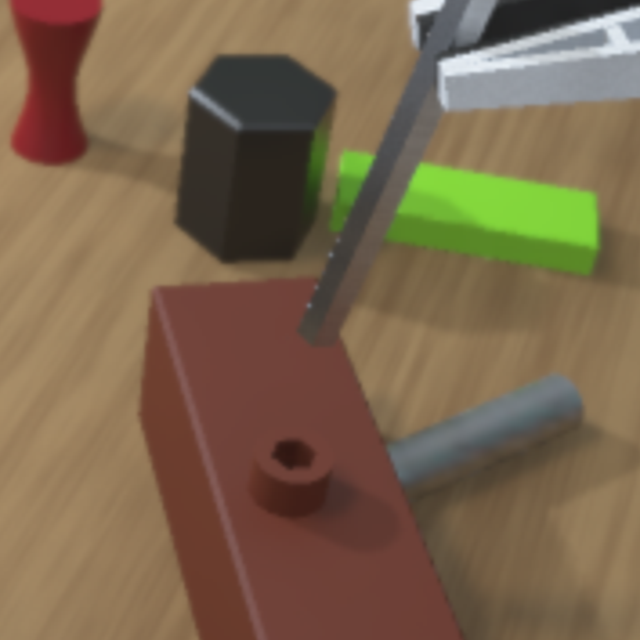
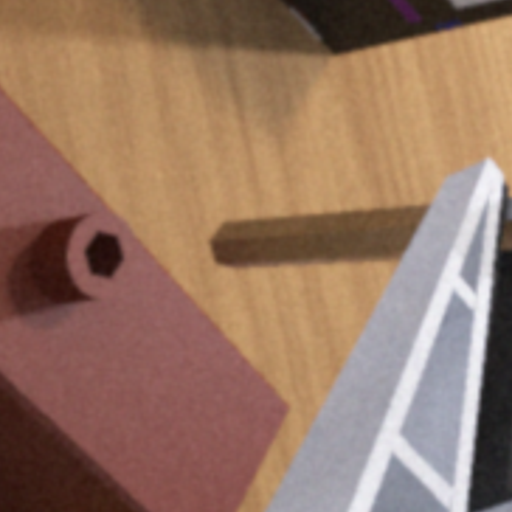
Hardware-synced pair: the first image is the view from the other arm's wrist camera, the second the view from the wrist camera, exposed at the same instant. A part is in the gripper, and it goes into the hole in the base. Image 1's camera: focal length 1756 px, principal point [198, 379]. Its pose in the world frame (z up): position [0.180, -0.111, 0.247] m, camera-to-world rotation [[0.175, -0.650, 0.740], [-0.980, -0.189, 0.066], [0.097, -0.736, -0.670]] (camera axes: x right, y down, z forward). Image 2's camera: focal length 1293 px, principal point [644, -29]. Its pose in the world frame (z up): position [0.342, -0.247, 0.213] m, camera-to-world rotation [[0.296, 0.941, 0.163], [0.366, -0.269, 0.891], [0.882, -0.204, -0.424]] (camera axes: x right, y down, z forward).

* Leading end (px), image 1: [316, 334]
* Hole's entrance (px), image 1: [293, 454]
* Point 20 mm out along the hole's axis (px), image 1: [310, 365]
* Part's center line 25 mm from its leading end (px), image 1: [370, 217]
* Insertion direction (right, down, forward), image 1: [-0.10, 0.74, 0.67]
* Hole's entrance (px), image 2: [104, 254]
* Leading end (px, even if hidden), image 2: [227, 245]
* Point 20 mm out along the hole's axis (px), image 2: [198, 239]
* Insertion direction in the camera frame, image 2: [-0.88, 0.20, 0.42]
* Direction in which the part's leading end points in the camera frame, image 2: [-0.80, 0.16, 0.58]
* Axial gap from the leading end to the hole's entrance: 25.1 mm
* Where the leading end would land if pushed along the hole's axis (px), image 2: [107, 263]
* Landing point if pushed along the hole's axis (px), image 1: [295, 447]

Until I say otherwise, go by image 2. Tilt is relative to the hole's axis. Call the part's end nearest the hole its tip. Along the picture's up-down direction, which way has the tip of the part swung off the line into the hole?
Upward

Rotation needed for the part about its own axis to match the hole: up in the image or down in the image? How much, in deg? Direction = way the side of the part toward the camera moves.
0.5 degrees up

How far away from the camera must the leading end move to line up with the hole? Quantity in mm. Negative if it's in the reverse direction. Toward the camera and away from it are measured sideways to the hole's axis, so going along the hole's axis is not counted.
-0.5

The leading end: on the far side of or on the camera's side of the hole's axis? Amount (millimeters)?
0.5 mm to the far side

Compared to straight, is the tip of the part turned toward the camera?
No

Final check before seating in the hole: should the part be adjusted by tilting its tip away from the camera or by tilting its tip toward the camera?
It should be adjusted by tilting its tip 10.3° toward the camera.

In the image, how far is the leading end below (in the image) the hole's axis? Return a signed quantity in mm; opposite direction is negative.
1.4

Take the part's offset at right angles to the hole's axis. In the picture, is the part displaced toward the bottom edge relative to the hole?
Yes
